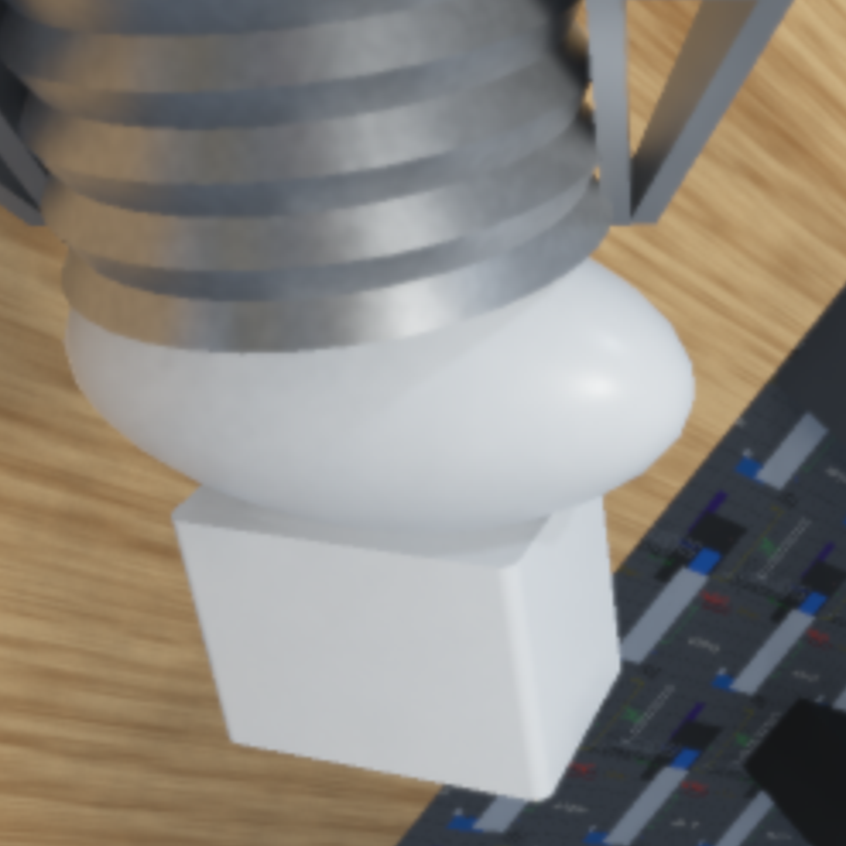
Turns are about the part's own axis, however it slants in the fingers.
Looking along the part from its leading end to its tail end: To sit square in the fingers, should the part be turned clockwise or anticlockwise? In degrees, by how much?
19° clockwise
